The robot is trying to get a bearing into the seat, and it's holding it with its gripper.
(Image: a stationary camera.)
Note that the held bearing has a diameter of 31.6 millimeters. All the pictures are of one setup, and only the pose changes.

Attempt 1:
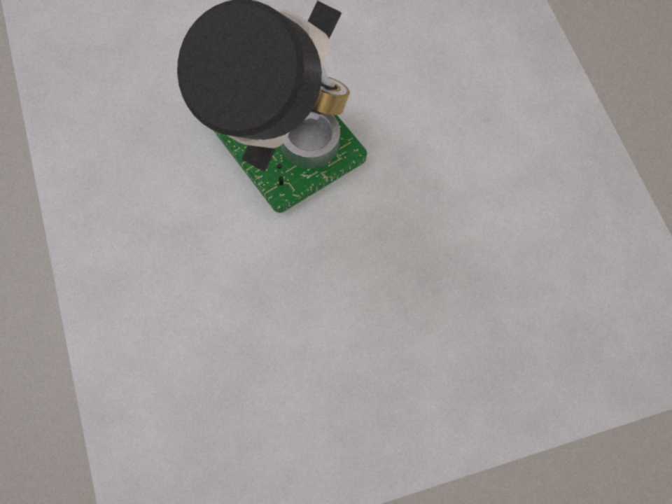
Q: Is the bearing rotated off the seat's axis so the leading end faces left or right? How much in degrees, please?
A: 16° left
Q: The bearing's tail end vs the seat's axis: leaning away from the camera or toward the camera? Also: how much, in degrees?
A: 31° away
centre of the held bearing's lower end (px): [323, 104]
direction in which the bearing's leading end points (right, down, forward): [-0.32, 0.78, 0.54]

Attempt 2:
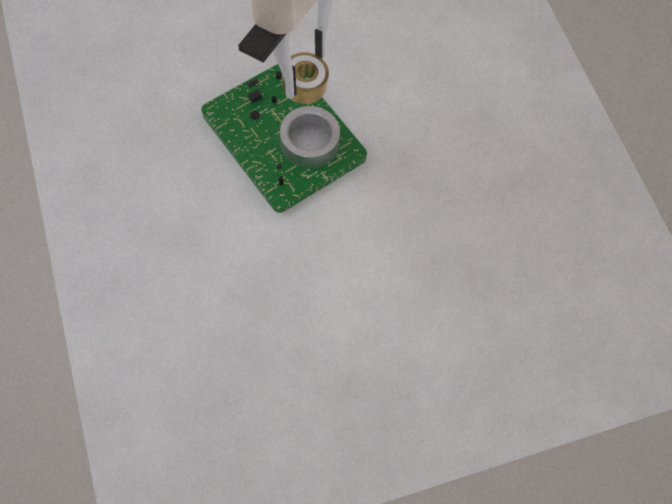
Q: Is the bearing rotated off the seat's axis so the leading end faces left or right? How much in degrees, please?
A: 4° left
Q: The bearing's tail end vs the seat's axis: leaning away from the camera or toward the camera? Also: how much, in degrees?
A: 2° toward
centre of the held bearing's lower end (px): [304, 84]
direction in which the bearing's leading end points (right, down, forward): [-0.11, 0.37, 0.92]

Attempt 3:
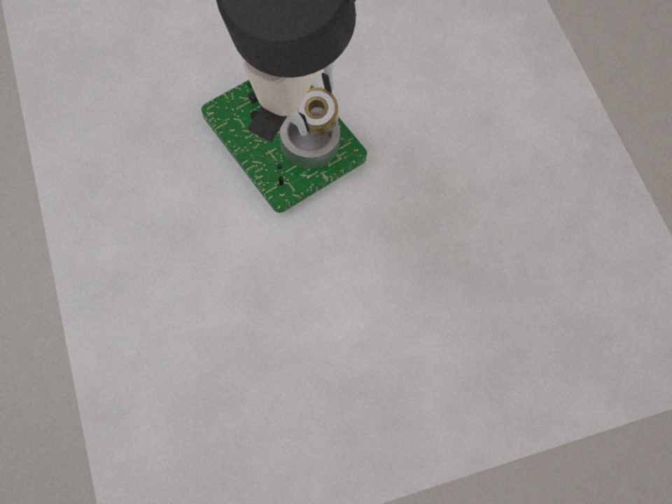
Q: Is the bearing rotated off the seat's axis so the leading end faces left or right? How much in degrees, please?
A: 3° right
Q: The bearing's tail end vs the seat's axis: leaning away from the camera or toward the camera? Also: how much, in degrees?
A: 15° toward
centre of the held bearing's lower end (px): [317, 114]
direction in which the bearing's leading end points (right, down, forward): [0.03, 0.17, 0.99]

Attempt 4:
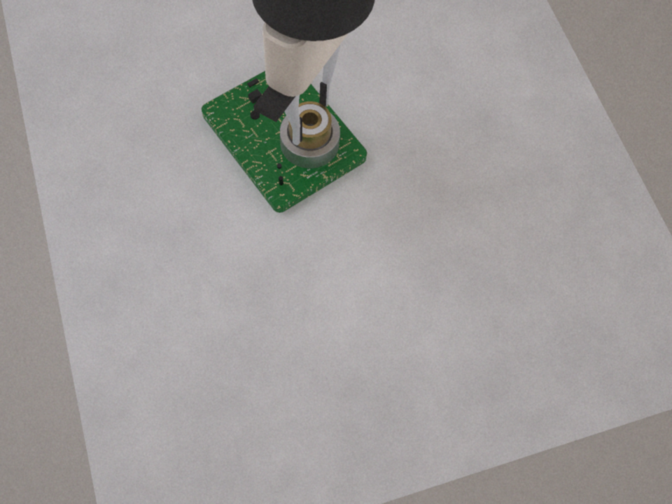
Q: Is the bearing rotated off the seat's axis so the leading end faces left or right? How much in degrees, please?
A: 0°
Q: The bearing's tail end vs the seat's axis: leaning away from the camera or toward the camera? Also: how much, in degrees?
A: 0°
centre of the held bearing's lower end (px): [309, 130]
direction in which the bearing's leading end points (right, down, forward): [-0.04, 0.41, 0.91]

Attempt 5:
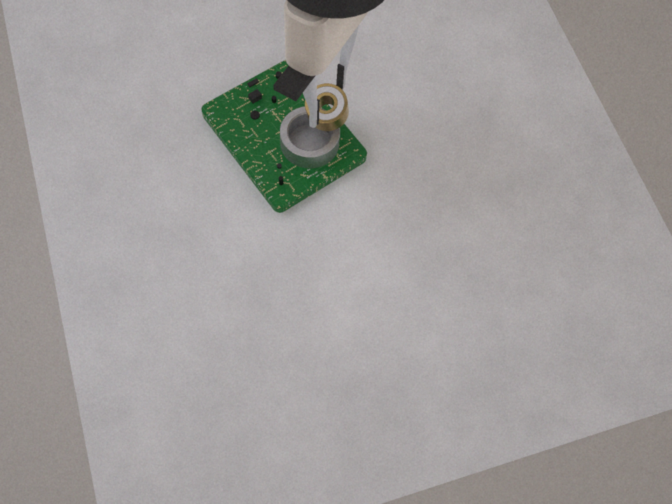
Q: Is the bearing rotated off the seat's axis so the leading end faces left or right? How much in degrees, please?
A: 6° right
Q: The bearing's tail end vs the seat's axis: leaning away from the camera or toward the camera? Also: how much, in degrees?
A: 11° toward
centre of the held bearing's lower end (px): [327, 111]
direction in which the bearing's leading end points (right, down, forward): [0.08, 0.23, 0.97]

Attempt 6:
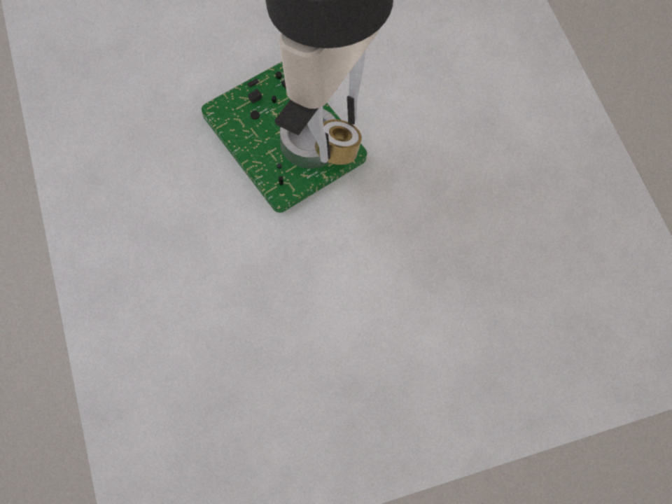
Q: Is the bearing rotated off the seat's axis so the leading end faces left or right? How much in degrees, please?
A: 10° left
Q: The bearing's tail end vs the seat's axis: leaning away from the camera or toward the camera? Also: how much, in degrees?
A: 18° away
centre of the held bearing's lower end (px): [335, 149]
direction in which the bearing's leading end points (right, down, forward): [-0.22, 0.65, 0.72]

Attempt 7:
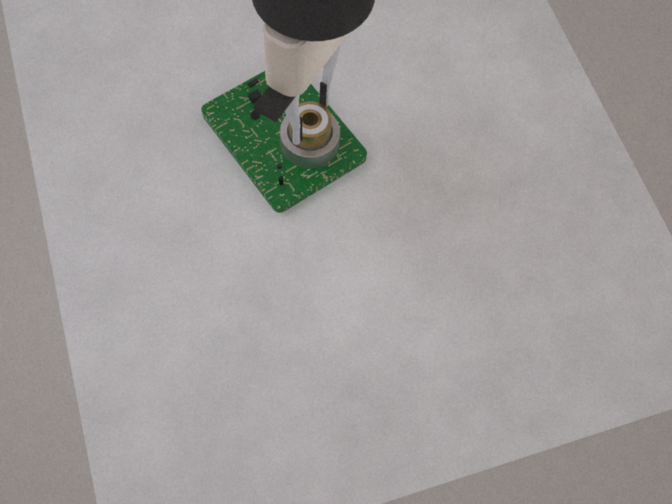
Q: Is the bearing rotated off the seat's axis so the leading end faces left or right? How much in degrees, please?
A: 0°
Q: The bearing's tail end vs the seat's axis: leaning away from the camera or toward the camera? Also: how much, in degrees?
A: 0°
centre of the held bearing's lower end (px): [309, 130]
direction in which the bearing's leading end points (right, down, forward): [-0.04, 0.42, 0.91]

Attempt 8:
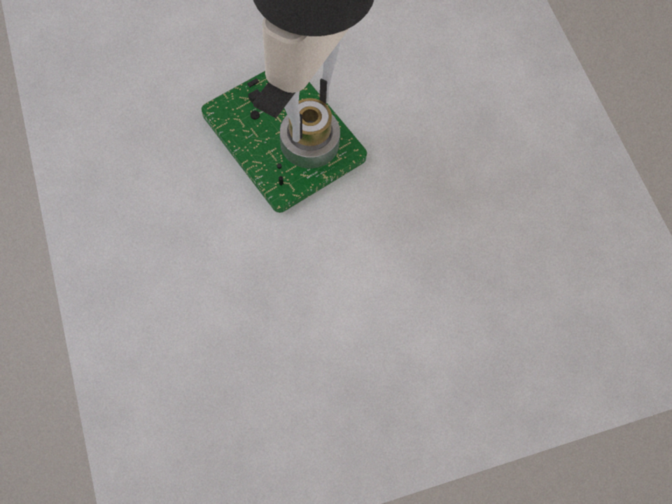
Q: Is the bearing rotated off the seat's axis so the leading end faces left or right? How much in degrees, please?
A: 0°
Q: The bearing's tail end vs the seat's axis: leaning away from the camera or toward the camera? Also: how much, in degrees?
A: 0°
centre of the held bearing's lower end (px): [310, 127]
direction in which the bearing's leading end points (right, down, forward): [-0.04, 0.41, 0.91]
